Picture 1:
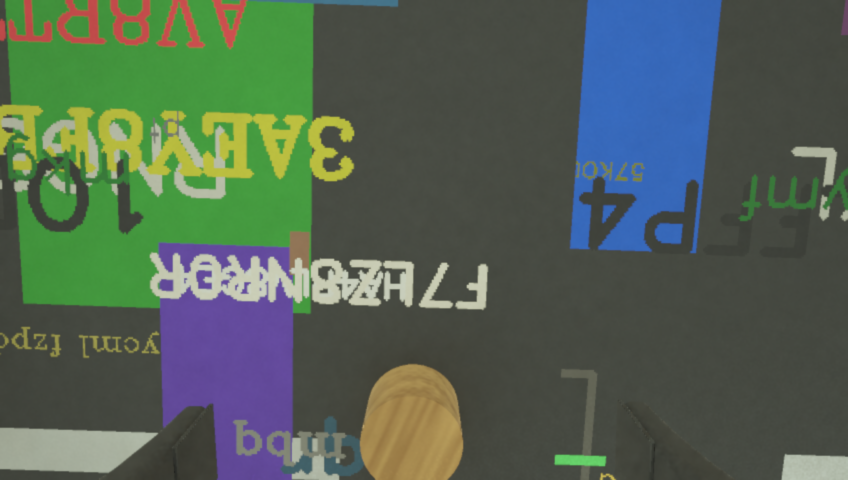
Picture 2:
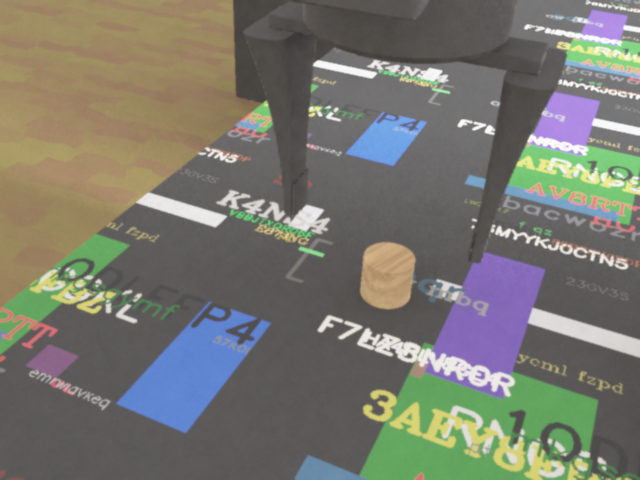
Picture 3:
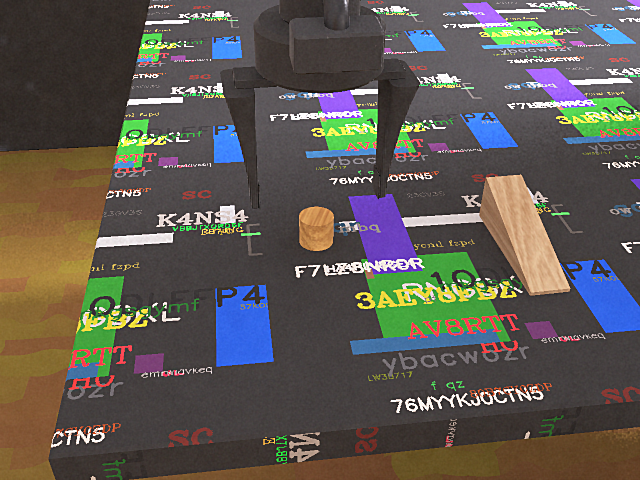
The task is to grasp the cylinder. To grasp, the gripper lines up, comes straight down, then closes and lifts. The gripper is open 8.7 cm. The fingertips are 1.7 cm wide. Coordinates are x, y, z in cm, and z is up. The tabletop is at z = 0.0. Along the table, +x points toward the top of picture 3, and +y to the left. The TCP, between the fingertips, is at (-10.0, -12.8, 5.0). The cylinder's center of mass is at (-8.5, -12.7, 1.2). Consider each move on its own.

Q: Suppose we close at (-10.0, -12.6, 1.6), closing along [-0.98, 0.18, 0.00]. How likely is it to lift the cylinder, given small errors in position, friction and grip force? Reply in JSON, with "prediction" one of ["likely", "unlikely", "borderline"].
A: {"prediction": "likely"}

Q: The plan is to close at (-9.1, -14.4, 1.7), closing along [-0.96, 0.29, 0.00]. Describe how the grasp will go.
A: It slips out as the fingers close.

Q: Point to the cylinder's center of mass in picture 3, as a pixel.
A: (316, 228)

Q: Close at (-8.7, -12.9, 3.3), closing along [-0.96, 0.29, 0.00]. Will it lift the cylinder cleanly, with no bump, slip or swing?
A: No.

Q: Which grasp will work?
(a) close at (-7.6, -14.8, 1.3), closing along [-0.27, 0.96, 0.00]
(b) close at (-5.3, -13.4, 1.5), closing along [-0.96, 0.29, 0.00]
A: (a)

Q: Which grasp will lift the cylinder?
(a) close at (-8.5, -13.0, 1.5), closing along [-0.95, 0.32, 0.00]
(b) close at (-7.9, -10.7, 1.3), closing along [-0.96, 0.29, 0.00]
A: (a)
